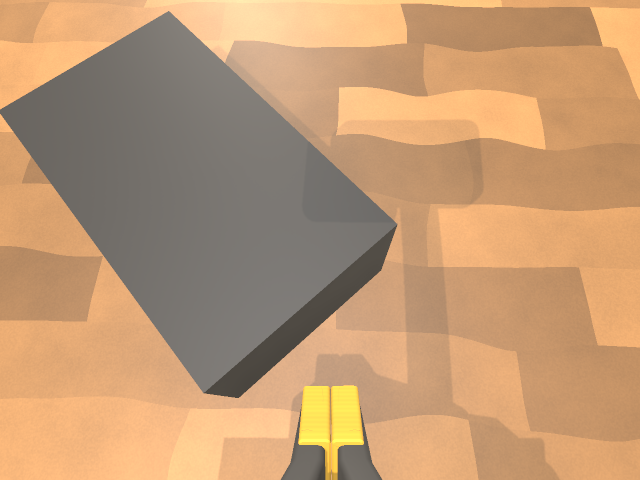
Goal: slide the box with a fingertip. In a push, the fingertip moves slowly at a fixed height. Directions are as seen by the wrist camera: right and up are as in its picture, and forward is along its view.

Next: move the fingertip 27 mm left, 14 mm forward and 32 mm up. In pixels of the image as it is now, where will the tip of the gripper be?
(256, 316)

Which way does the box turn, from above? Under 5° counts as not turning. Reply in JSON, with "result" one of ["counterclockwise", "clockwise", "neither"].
{"result": "neither"}

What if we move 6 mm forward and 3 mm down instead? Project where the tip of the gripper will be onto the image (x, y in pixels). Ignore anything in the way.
(330, 420)

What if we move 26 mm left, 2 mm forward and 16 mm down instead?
(255, 464)

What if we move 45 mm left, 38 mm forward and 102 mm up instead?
(222, 140)

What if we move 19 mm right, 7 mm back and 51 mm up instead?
(390, 267)

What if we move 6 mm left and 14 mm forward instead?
(313, 403)

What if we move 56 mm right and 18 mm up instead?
(499, 366)
